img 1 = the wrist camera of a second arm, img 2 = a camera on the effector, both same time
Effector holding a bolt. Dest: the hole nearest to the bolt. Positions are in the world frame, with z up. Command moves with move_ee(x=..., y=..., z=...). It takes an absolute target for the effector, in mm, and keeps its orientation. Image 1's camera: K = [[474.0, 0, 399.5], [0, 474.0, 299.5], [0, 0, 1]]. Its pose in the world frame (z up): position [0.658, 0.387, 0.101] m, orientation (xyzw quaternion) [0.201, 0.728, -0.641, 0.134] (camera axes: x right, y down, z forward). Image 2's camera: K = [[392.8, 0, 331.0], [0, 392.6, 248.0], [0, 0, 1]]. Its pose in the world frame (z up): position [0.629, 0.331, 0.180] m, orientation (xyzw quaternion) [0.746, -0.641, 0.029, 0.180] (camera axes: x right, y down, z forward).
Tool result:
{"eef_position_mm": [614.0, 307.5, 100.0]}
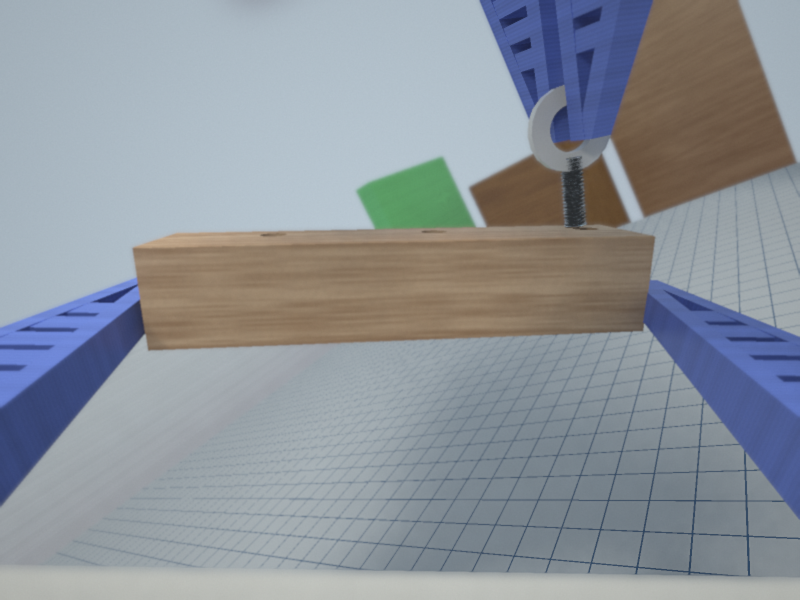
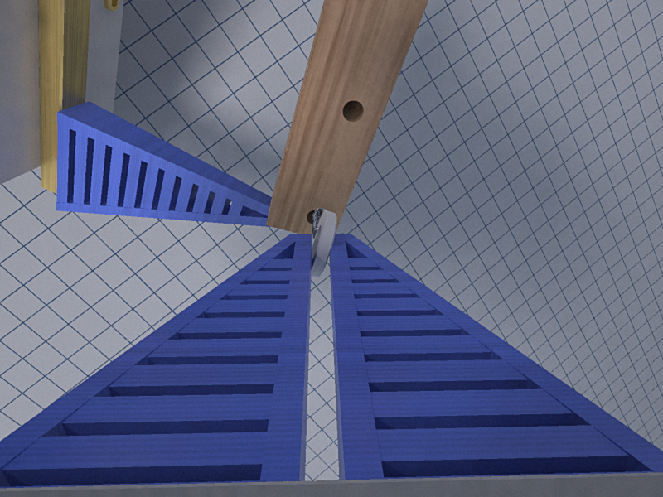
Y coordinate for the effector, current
307.5 mm
